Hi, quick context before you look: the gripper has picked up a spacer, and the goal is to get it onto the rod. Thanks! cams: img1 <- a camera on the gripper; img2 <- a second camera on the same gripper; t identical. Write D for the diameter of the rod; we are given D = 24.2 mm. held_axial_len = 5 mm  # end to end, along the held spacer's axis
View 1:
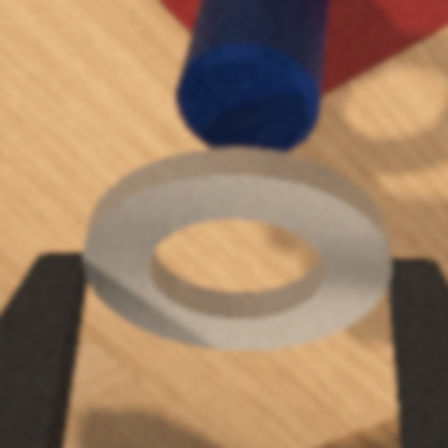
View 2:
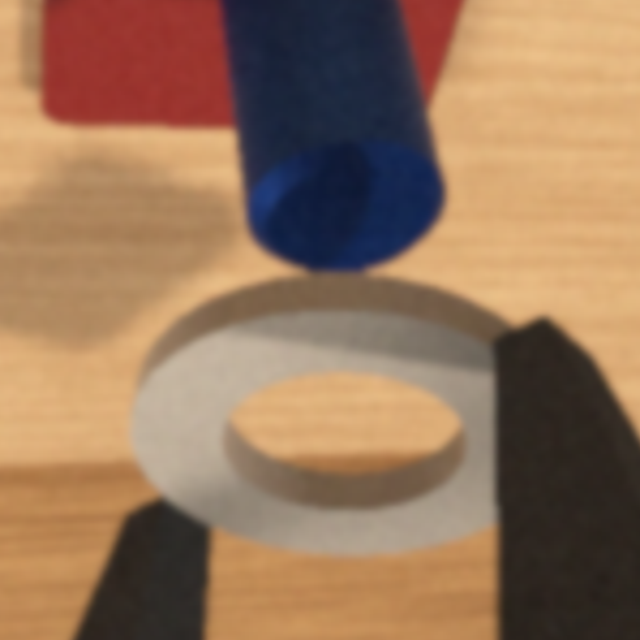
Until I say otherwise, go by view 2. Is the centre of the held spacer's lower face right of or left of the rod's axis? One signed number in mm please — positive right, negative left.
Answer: -4
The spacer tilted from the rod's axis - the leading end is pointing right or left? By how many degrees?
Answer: right, 9.2°
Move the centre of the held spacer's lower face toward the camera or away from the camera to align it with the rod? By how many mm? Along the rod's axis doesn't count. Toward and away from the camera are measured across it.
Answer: away, 3 mm
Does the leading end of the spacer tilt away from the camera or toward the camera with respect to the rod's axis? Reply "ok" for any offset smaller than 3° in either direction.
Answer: away
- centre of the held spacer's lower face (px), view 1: (238, 244)
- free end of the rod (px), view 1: (246, 111)
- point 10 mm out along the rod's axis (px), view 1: (238, 151)
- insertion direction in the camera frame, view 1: [0.10, -0.58, 0.80]
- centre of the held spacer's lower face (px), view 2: (345, 407)
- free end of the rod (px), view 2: (349, 222)
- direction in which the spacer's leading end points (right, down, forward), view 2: [0.02, -0.71, 0.70]
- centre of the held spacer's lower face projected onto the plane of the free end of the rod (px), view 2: (314, 214)
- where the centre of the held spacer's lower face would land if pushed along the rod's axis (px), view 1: (256, 132)
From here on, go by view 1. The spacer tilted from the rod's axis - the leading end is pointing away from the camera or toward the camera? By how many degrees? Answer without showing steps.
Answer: toward, 8.6°
